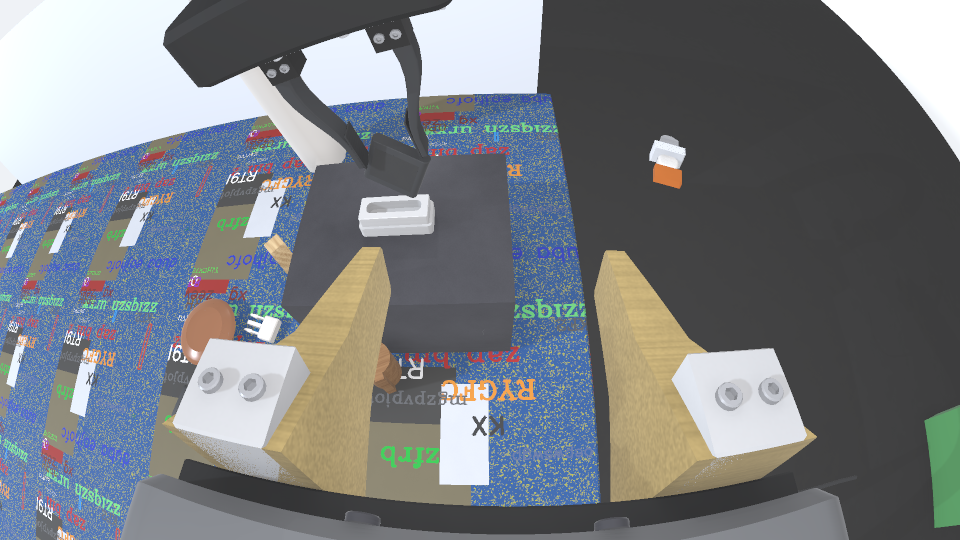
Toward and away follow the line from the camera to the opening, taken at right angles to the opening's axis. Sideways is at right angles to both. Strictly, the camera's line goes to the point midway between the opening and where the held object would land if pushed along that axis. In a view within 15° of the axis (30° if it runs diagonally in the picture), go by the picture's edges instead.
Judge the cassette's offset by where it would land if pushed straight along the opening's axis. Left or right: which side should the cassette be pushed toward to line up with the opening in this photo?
left

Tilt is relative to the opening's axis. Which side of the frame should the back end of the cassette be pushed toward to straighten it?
Left

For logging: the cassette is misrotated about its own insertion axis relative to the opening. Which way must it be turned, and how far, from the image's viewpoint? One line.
counterclockwise 17 degrees

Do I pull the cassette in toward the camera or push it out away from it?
Pull it in toward the camera, 2.6 mm.

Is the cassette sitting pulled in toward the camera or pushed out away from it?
Pushed out away from the camera, 2.6 mm.

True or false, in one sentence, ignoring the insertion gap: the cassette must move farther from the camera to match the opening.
False, it must not move farther from the camera.

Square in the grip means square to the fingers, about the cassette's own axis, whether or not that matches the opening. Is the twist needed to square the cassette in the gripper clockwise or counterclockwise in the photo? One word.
counterclockwise

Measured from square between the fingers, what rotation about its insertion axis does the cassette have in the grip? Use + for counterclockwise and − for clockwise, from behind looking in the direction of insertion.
-17°

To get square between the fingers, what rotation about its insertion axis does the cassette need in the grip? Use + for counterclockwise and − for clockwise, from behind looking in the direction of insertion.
17°
